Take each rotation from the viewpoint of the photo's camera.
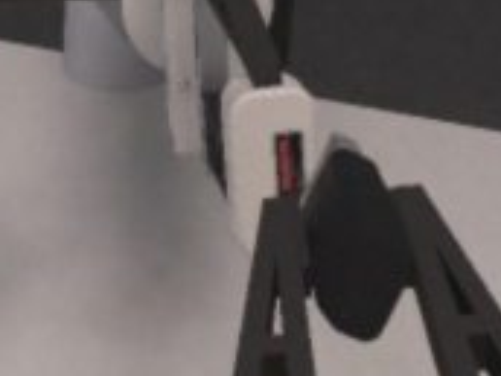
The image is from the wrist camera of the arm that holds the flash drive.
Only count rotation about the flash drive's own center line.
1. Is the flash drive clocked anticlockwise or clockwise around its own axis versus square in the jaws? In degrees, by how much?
Clockwise, 30 degrees

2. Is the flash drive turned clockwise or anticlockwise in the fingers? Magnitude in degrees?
Clockwise, 30 degrees
